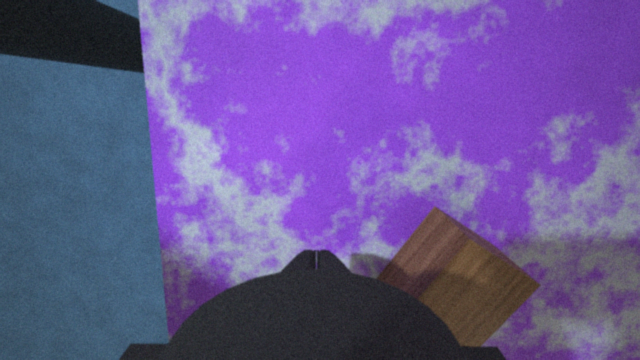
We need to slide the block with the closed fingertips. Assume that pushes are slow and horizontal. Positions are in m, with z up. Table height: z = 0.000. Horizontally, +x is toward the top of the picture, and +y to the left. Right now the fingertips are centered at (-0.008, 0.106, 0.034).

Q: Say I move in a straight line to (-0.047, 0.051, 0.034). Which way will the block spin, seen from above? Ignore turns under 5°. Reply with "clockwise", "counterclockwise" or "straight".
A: counterclockwise

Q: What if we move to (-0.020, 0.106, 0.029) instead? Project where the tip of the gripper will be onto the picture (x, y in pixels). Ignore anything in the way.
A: (316, 279)

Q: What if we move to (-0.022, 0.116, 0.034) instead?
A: (294, 290)

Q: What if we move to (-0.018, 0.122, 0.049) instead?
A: (279, 302)

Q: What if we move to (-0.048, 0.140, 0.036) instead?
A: (246, 336)

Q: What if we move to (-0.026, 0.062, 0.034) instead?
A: (409, 296)
